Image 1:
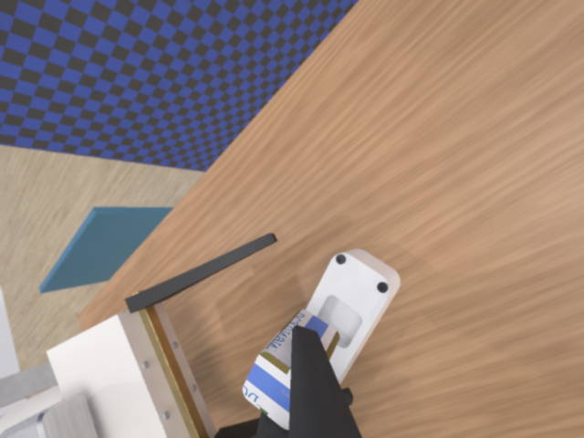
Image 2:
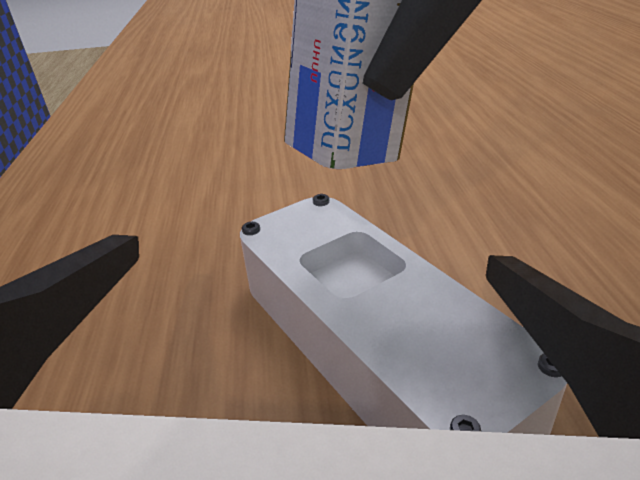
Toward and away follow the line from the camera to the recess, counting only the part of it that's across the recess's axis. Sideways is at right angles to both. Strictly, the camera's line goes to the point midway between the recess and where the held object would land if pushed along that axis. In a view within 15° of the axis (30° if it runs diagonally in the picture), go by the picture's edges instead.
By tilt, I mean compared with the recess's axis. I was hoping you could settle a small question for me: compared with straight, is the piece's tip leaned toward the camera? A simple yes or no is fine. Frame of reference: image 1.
No
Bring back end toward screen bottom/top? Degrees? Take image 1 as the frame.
Toward screen top, 11.0°
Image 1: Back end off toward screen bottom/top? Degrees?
Toward screen bottom, 11.0°
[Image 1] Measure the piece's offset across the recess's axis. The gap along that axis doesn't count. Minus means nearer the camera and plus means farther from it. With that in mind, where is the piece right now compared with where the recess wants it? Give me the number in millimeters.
-3 mm
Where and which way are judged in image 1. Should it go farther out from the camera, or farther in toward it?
Farther out from the camera, 3 mm.
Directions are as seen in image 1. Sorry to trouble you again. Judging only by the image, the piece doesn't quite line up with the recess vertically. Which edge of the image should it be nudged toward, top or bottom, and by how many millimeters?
Bottom, 1 mm
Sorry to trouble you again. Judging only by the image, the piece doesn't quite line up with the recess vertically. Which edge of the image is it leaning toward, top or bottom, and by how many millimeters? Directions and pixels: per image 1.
Top, 1 mm
